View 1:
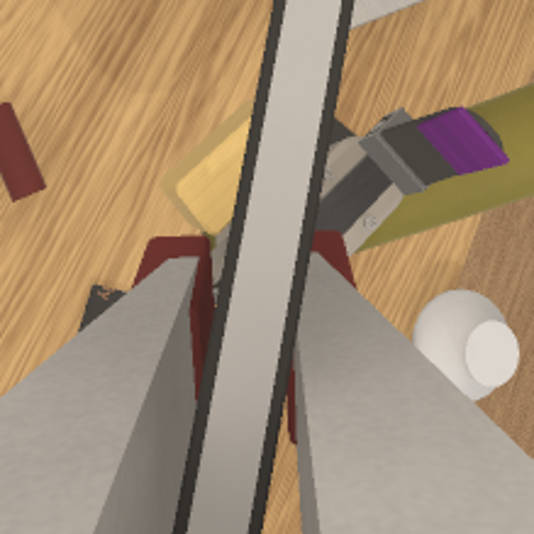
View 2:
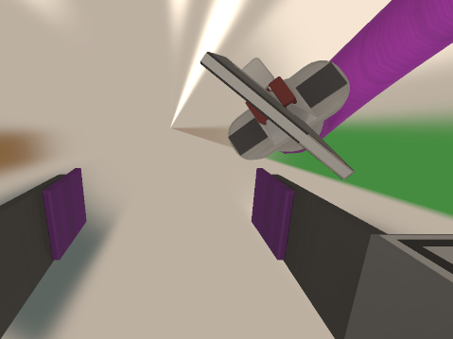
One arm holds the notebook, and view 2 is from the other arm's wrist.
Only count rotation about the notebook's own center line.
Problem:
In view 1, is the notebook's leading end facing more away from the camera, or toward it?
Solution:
away
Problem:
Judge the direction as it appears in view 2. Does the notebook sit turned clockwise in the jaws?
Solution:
no
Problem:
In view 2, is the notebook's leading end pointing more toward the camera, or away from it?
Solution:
toward
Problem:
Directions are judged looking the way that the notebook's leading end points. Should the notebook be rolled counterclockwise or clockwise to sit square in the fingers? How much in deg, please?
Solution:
13° counterclockwise
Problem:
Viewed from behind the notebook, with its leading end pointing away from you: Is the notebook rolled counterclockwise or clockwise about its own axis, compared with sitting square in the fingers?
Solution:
clockwise
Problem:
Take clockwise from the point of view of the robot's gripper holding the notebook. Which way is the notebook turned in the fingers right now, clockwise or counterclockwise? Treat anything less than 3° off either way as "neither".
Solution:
clockwise
